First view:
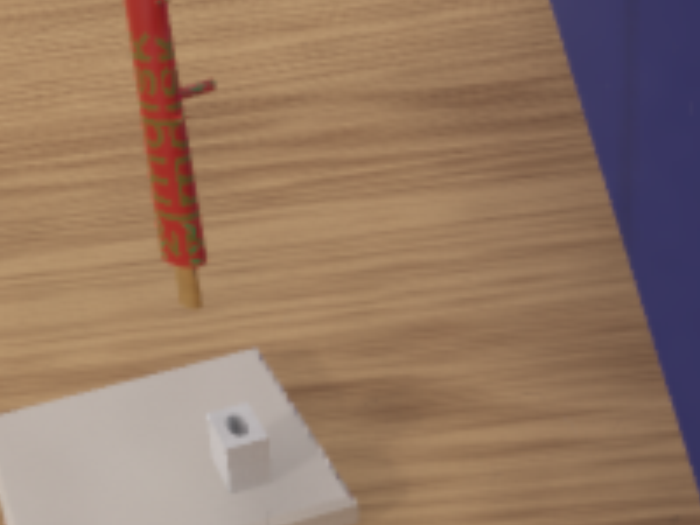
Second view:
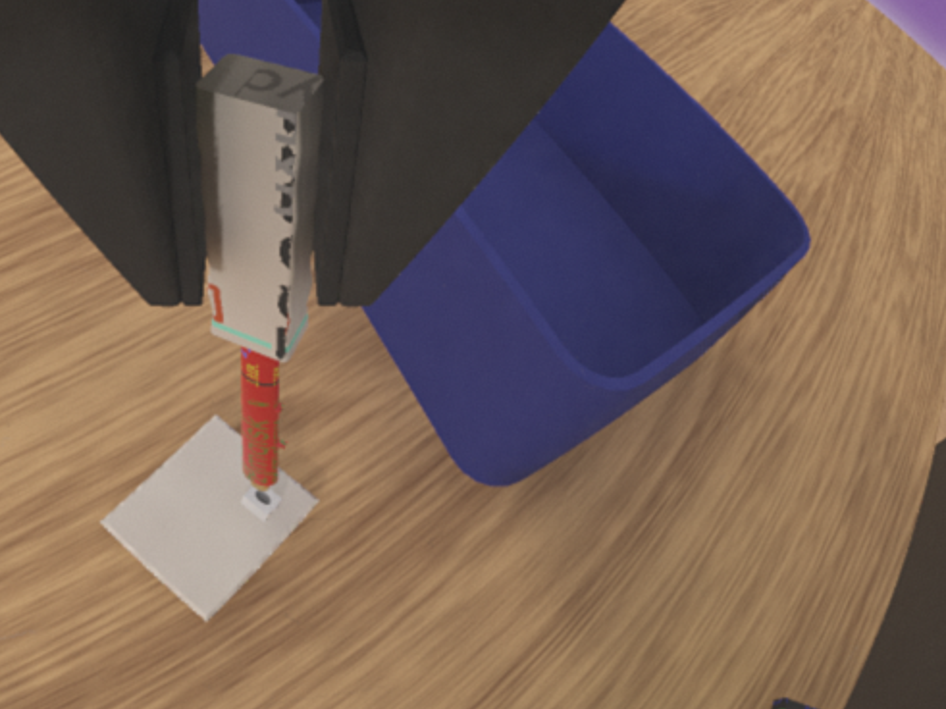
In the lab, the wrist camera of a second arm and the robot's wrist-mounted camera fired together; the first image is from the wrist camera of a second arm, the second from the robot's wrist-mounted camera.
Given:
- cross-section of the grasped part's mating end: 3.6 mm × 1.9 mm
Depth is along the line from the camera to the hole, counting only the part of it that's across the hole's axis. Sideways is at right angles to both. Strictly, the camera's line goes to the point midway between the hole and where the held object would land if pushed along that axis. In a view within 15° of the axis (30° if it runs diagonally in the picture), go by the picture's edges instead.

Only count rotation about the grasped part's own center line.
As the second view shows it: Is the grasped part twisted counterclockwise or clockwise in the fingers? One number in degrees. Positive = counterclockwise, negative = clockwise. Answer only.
-26
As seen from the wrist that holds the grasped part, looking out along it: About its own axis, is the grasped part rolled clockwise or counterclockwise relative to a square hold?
clockwise
